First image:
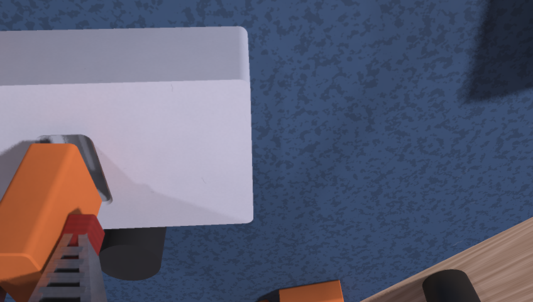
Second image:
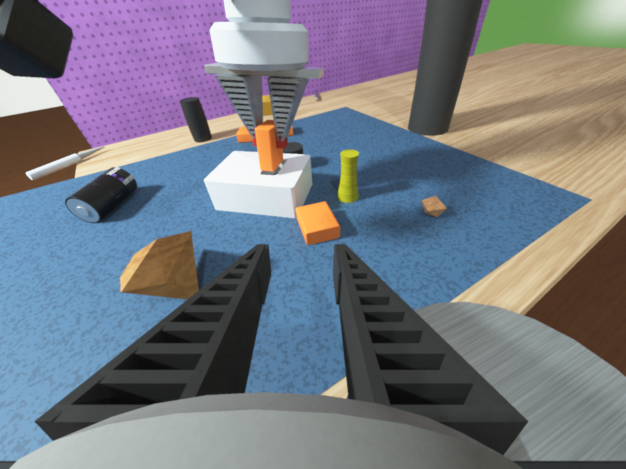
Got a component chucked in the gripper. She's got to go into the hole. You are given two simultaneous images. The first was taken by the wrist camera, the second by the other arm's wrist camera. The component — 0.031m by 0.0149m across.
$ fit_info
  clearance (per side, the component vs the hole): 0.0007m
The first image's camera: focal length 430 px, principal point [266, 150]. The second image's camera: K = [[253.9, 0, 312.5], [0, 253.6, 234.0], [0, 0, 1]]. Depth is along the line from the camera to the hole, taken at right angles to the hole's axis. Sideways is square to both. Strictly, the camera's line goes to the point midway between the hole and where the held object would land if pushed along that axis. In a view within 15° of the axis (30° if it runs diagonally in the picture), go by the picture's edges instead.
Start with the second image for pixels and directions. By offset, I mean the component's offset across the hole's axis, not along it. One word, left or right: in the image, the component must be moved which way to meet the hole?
right

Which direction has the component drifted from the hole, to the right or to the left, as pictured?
It has drifted to the left.

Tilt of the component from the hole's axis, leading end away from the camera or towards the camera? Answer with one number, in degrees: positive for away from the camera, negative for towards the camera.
-3

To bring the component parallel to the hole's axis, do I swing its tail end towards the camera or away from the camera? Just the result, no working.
Towards

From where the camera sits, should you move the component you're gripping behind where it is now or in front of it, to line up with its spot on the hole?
Behind

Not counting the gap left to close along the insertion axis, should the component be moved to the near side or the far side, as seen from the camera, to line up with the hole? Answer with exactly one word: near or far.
far

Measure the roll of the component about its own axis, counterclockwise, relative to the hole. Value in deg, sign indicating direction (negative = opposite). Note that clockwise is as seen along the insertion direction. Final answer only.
0

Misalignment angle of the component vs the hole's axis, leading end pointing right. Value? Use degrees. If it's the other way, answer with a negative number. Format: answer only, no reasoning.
-5

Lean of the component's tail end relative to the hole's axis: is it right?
Yes
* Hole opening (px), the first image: [76, 173]
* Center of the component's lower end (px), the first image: [68, 174]
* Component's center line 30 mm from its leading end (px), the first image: [35, 255]
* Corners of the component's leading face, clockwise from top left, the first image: [30, 143], [75, 143], [102, 201], [63, 201]
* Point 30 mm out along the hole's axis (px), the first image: [48, 244]
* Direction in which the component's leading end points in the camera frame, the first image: [0.00, -0.73, 0.69]
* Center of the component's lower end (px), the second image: [272, 164]
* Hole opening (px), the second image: [273, 166]
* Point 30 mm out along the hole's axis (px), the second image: [268, 137]
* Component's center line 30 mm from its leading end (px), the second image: [269, 134]
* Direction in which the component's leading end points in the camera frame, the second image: [-0.01, 0.78, 0.62]
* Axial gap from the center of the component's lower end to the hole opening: 3.9 mm
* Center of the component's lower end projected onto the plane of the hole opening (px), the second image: [272, 168]
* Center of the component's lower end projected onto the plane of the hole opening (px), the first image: [72, 166]
